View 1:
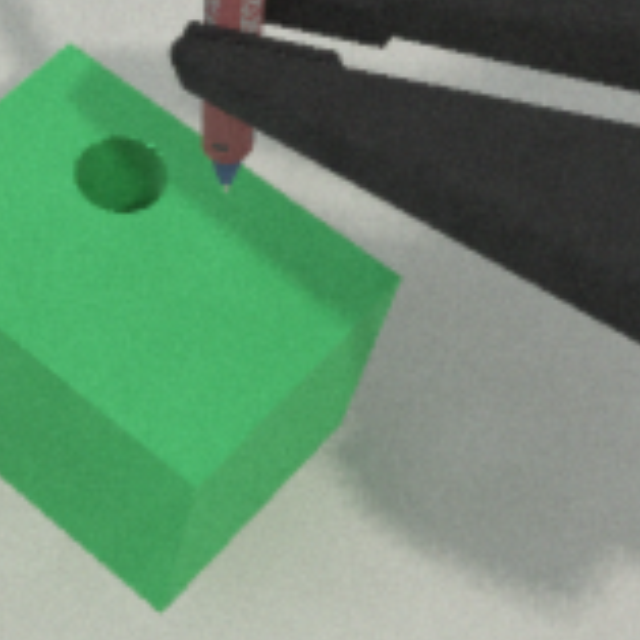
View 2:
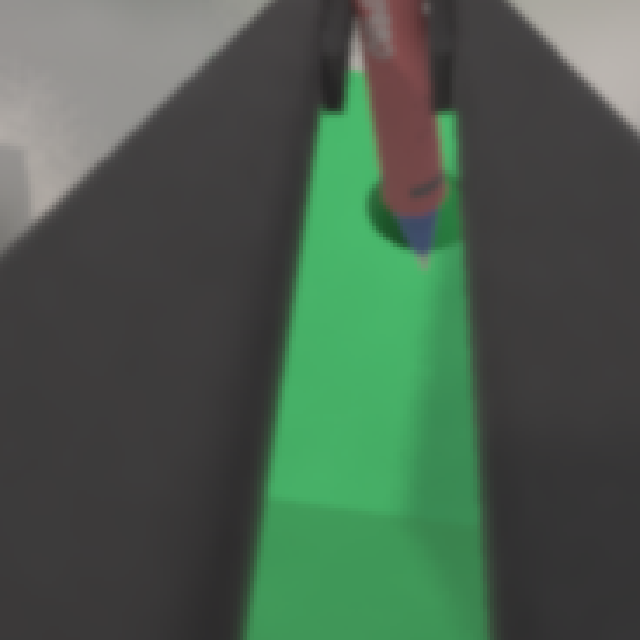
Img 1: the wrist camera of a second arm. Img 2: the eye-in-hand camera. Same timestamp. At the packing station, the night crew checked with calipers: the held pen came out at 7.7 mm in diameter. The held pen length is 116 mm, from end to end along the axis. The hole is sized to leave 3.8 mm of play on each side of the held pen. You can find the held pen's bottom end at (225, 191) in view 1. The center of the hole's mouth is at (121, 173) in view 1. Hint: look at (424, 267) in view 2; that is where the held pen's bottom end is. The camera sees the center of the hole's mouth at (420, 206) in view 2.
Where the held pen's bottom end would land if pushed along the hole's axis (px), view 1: (215, 232)
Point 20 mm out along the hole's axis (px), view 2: (430, 110)
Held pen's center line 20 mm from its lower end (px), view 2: (410, 158)
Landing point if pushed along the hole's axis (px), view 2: (418, 319)

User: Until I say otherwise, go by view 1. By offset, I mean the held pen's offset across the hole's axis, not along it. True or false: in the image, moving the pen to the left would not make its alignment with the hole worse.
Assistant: True

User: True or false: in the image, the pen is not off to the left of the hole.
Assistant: True
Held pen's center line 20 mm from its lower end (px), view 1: (228, 119)

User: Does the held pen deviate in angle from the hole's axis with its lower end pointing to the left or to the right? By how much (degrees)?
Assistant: Right, 6°

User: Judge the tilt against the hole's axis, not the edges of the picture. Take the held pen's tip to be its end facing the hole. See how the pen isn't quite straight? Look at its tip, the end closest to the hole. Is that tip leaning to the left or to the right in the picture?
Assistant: Right

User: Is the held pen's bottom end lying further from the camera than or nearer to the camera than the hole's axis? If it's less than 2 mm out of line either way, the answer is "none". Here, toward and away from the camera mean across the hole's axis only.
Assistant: Nearer

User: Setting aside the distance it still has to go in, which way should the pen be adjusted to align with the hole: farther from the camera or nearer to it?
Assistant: Farther

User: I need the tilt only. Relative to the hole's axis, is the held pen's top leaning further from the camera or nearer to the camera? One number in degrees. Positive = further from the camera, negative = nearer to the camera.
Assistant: -7

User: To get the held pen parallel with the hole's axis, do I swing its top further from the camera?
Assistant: Yes

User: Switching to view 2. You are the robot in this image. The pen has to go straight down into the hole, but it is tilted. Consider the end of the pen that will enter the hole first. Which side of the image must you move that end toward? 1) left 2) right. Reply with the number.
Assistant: 1

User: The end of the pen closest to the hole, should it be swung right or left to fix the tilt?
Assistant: It should be swung left.
